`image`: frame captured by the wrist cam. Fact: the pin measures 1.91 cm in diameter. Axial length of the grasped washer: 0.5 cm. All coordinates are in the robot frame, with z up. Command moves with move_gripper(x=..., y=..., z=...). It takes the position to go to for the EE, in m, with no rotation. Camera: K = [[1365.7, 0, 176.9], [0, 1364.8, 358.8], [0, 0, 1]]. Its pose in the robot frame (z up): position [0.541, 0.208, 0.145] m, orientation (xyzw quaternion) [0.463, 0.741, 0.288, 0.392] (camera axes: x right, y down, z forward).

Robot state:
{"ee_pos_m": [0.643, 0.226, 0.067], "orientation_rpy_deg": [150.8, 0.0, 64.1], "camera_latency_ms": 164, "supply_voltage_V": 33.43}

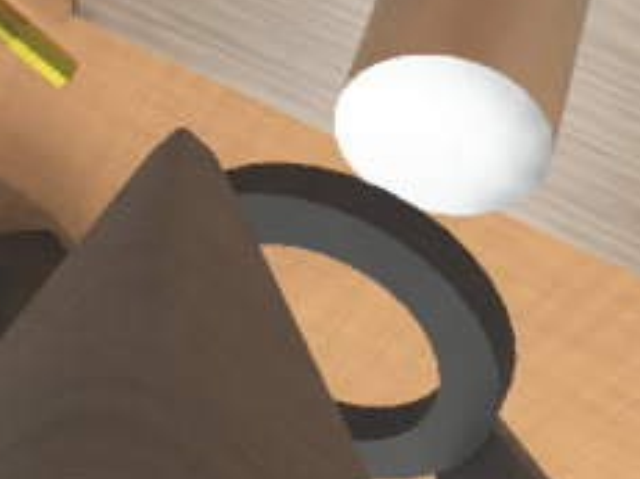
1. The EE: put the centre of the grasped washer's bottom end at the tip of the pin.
move_gripper(x=0.628, y=0.227, z=0.056)
